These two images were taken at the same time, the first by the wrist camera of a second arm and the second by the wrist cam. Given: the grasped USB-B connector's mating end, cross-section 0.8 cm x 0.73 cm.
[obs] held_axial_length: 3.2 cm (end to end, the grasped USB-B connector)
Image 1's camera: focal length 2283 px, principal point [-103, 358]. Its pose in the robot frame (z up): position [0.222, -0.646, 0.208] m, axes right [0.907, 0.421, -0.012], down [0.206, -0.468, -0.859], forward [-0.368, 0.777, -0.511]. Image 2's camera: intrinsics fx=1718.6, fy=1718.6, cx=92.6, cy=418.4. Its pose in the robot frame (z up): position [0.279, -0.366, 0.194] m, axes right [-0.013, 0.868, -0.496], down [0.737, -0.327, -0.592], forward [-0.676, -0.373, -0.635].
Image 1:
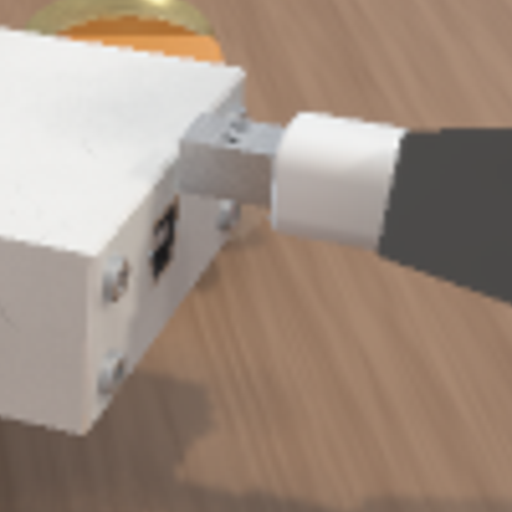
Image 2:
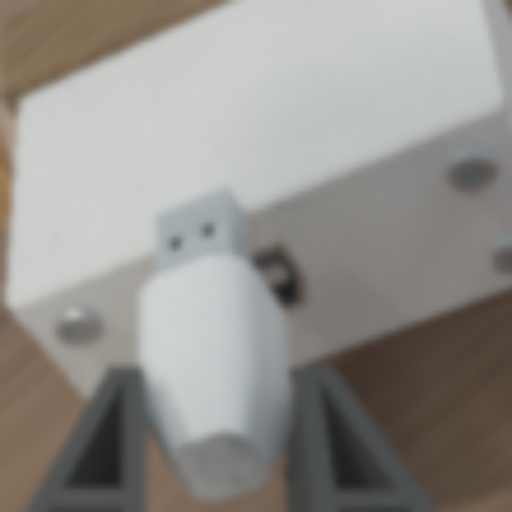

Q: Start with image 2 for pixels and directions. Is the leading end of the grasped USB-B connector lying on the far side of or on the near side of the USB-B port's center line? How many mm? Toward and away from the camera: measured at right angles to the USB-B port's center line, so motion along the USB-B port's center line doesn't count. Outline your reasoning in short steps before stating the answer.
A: Image 2: tip at [207, 223], USB-B port at [257, 287]
Image 1: tip at [186, 153], USB-B port at [163, 242]
Let g be the gap along the axis, d the offset away from image 2's camera, and s the offset to the right in image 2
s ≈ -4.7 mm
In image 2 it looks -6.7 mm out along the axis: 0.69 g + 0.73 d + 0.01 s = -6.7
In image 1 it looks 0.5 mm out along the axis: 0.96 g + 0.02 d + 0.27 s = 0.5
Solving: g = 2.1 mm, d = -11.1 mm
Answer: Near side, 11.1 mm

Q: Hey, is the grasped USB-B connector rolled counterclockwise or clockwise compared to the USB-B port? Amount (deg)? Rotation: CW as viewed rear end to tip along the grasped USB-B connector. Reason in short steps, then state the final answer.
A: Across its tip, its midline runs from [171, 238] to [244, 208]
Matched to the USB-B port, that would run from [171, 238] to [243, 208]
So it's rolled about 0°
Answer: 0 deg

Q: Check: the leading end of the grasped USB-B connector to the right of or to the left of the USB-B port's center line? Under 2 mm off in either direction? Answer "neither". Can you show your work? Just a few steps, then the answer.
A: Tip at [207, 223], USB-B port at [257, 287]
Gap along the axis ≈ 2.2 mm
Pushed straight in, it lands at [206, 209]
Its miss has a component of 45.9 px left
Scale that way ≈ 9.82 px/mm
Offset = 45.9 / 9.82 = 4.7 mm
Answer: Left
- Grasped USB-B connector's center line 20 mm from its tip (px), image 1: [353, 183]
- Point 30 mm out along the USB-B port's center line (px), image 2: [274, 509]
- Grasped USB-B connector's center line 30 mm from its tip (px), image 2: [218, 449]
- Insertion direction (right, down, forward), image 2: [0.01, -0.74, 0.68]
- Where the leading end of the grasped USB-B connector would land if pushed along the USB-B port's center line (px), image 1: [168, 150]
